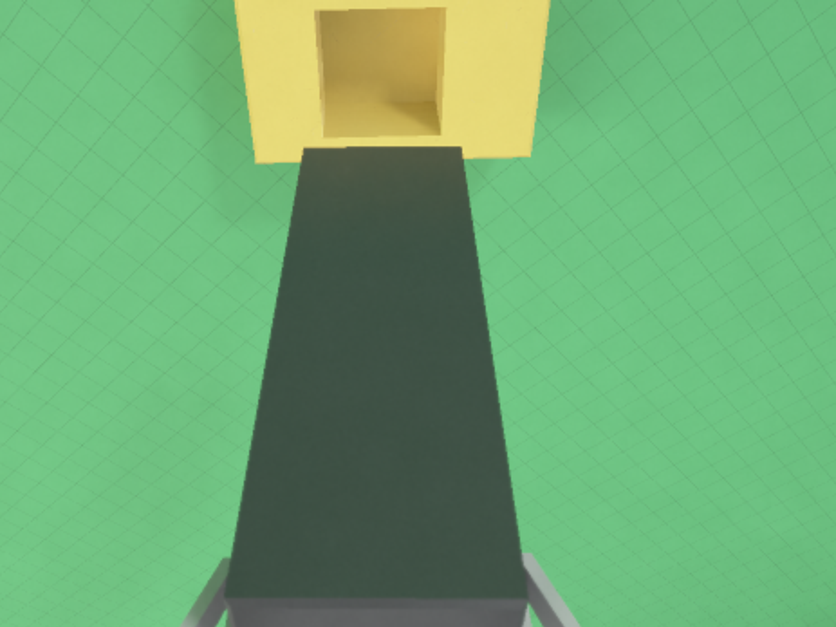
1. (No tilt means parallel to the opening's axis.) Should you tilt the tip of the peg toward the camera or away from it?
toward
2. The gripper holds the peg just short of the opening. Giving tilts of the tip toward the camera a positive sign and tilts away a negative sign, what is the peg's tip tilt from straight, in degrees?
-2°
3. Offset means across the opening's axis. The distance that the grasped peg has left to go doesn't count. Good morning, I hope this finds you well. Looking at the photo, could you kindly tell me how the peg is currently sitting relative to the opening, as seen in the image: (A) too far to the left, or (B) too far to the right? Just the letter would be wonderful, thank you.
A
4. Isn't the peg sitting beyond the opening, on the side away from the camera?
Yes
